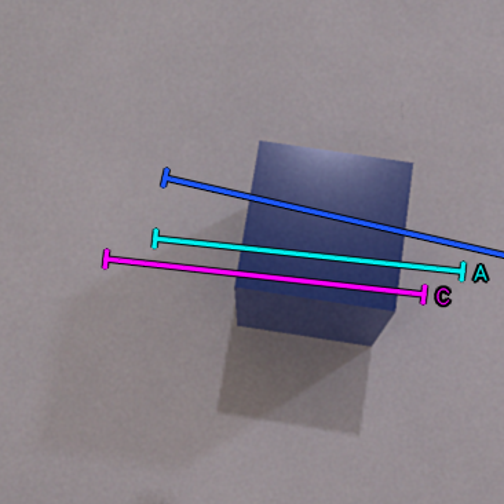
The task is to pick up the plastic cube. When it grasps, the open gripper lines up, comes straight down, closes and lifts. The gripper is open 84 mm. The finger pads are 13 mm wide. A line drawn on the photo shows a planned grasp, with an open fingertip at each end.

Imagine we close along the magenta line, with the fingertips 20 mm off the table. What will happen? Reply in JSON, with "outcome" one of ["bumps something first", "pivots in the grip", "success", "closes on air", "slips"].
{"outcome": "success"}
